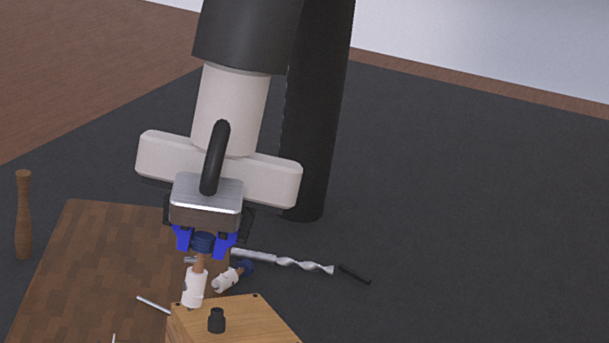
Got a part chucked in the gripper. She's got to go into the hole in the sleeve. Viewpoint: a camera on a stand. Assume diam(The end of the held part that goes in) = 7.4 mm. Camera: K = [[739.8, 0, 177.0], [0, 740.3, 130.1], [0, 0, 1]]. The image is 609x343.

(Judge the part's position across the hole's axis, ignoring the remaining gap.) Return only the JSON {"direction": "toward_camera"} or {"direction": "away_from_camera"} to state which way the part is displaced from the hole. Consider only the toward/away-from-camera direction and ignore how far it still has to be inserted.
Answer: {"direction": "toward_camera"}

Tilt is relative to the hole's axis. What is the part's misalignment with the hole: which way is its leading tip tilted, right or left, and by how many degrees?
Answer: Left, 9 degrees

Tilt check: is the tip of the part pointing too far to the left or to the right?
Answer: left

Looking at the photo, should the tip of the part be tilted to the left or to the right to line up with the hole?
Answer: To the right.

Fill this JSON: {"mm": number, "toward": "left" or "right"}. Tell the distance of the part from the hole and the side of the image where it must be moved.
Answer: {"mm": 22.9, "toward": "right"}

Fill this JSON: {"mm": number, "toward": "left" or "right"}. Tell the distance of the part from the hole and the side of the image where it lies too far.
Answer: {"mm": 22.9, "toward": "left"}

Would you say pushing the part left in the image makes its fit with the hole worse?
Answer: Yes
